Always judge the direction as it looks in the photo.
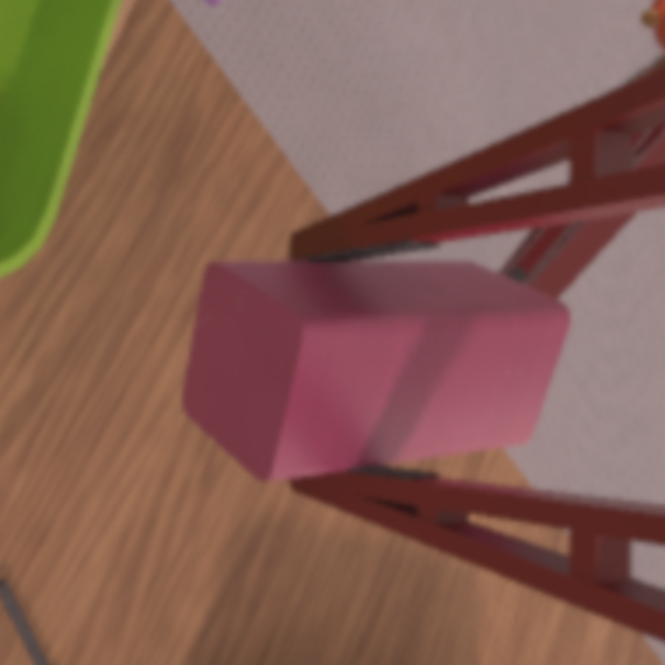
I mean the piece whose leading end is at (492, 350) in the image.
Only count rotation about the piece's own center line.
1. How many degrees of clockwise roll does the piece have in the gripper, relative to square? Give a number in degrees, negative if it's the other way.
24
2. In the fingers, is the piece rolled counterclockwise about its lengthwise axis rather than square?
No
